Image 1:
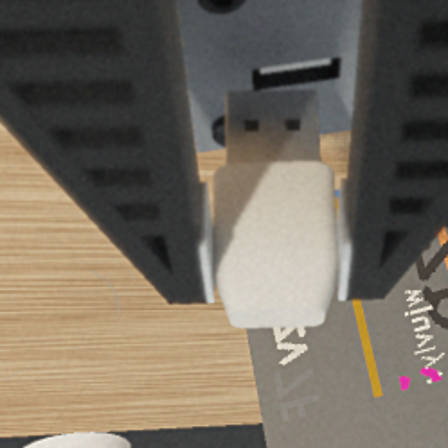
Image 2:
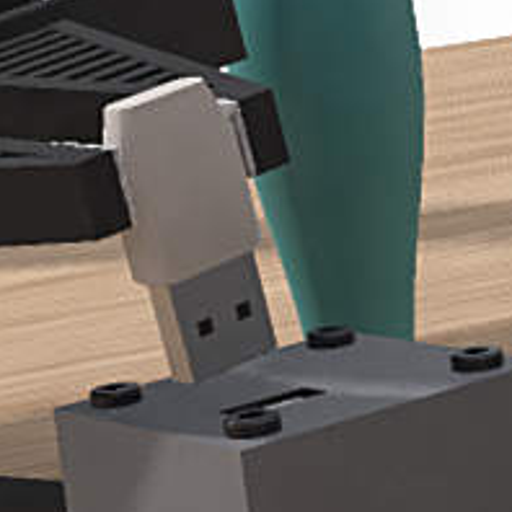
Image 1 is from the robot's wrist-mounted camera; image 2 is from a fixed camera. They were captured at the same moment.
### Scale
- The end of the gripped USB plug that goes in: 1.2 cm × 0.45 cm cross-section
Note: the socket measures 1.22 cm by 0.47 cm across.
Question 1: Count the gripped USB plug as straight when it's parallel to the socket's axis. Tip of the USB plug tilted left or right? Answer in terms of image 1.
Right

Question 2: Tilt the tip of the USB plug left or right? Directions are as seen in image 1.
Left

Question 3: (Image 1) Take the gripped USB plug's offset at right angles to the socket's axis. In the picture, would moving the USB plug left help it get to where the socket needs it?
No

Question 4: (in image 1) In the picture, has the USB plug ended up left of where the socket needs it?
Yes

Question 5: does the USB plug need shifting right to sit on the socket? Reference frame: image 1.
yes

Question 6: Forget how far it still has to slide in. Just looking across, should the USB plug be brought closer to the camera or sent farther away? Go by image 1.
farther away

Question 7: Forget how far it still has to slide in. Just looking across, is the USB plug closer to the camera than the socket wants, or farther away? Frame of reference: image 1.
closer

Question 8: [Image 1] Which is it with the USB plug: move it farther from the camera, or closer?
Move it farther from the camera, 2.5 mm.
